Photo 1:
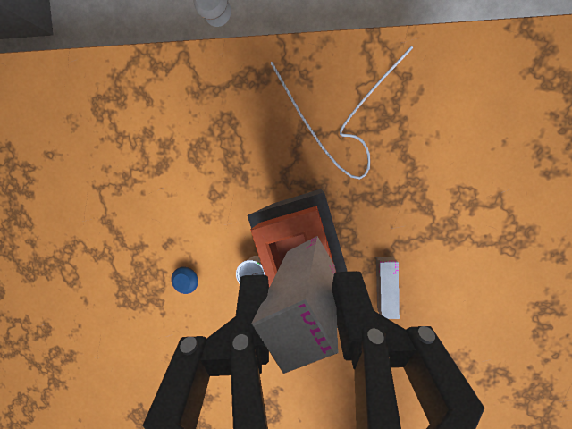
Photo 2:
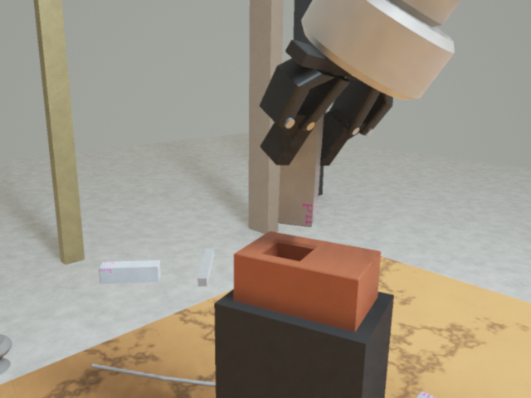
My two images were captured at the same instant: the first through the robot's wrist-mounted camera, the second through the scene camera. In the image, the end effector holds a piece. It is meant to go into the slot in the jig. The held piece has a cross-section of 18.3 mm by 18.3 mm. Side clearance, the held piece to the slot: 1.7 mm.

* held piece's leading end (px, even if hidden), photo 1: (310, 257)
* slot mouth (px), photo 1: (290, 257)
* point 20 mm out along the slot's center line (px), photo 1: (286, 268)
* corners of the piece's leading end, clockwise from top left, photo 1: (289, 251), (316, 237), (333, 264), (305, 277)
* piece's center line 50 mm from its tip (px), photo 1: (299, 311)
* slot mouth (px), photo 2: (287, 249)
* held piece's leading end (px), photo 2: (297, 219)
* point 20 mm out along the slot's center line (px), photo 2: (288, 213)
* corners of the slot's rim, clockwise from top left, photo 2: (260, 252), (278, 239), (314, 246), (298, 260)
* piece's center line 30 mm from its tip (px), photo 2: (300, 166)
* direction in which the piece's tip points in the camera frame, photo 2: [-0.03, 0.94, 0.35]
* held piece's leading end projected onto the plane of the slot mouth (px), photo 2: (297, 242)
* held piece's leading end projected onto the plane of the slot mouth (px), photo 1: (311, 251)
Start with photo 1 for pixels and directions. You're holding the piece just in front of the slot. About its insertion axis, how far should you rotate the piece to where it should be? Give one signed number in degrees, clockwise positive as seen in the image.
+13.4°
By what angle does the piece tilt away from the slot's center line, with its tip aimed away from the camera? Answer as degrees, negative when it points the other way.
-4.8
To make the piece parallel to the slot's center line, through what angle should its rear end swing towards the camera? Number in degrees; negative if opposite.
+4.8
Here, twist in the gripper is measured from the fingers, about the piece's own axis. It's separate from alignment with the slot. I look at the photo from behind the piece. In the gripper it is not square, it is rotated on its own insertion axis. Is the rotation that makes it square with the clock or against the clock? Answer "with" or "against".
with
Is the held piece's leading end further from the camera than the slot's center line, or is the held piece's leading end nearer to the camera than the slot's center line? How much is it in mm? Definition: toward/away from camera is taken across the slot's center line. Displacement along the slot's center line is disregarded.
nearer, 6.1 mm
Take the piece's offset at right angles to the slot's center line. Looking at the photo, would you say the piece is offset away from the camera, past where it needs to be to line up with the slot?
No
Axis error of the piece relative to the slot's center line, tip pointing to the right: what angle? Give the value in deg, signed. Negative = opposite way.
+2.5
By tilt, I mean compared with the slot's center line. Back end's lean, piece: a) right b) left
b
